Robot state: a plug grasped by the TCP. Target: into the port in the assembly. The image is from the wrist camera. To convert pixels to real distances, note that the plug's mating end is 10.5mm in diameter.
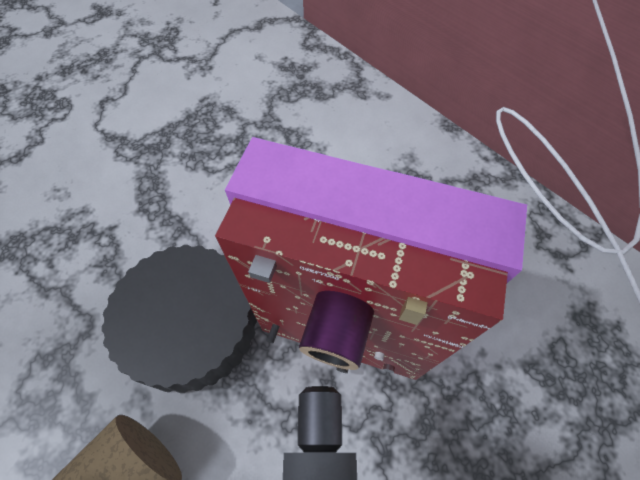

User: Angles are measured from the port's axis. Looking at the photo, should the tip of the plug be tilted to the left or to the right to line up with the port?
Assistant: To the right.

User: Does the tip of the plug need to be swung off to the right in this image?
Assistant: Yes.
